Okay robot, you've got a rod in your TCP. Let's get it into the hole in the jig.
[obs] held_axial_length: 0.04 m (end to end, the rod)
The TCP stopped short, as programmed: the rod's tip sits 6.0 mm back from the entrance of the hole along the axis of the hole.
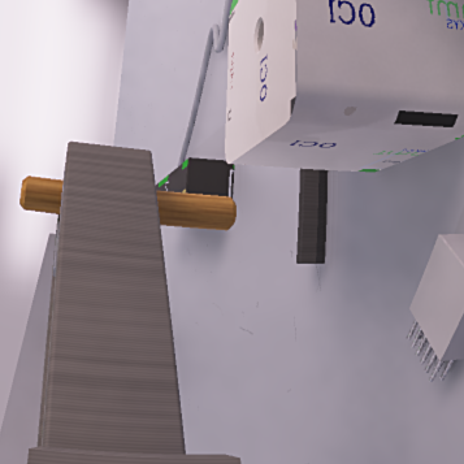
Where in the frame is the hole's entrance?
(258, 35)
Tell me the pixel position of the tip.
(233, 214)
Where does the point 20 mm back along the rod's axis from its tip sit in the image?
(128, 204)
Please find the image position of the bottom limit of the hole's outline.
(257, 50)
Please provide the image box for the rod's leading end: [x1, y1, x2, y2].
[229, 202, 236, 225]
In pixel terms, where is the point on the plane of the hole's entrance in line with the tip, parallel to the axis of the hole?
(263, 215)
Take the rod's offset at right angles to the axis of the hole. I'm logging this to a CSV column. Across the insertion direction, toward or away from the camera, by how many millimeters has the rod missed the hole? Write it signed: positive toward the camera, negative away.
16.5
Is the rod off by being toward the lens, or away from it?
Toward the lens, 16.5 mm.
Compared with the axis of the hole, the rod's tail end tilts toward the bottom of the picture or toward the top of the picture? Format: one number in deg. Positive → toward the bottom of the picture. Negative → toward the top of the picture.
-1
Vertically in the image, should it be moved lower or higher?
Higher
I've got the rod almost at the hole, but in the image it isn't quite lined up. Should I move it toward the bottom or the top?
top
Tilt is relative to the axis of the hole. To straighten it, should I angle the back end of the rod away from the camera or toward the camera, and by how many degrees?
Away from the camera, 3 degrees
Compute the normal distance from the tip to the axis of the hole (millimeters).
40.0 mm
